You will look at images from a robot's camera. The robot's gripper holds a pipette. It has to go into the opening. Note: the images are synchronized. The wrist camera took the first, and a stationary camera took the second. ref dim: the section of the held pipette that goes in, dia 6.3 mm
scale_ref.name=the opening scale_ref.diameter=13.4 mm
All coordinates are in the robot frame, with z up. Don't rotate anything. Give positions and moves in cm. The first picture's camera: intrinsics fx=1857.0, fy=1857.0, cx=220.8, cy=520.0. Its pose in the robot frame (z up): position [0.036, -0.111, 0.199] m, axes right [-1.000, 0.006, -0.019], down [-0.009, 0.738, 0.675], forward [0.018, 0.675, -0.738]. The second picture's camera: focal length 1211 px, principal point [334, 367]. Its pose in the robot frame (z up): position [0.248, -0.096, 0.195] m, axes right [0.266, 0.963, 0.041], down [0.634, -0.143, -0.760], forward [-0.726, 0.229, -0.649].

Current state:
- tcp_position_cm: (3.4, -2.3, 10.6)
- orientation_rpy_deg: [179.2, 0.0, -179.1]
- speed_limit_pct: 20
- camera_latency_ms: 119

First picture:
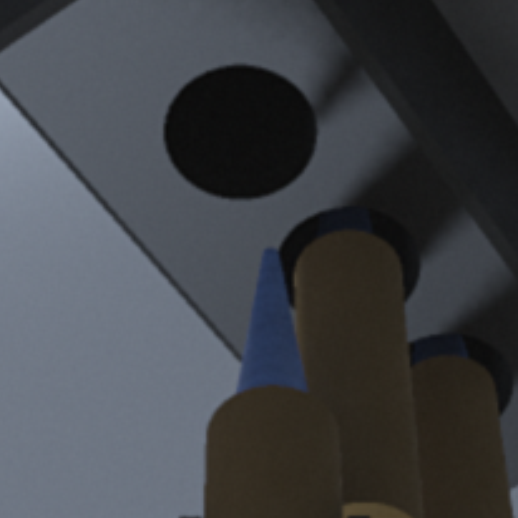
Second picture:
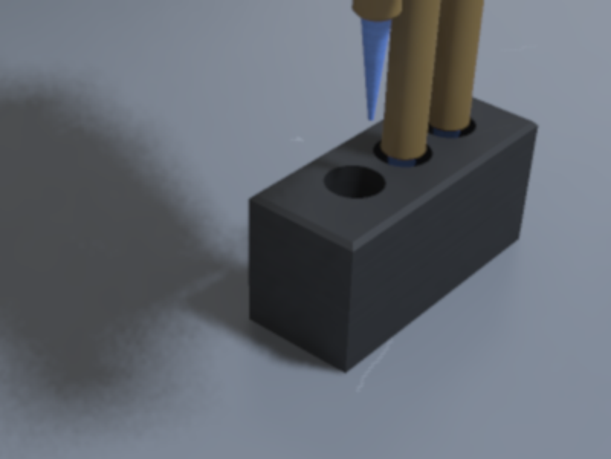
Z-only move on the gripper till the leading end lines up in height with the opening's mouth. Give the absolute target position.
(3.4, -2.3, 9.3)
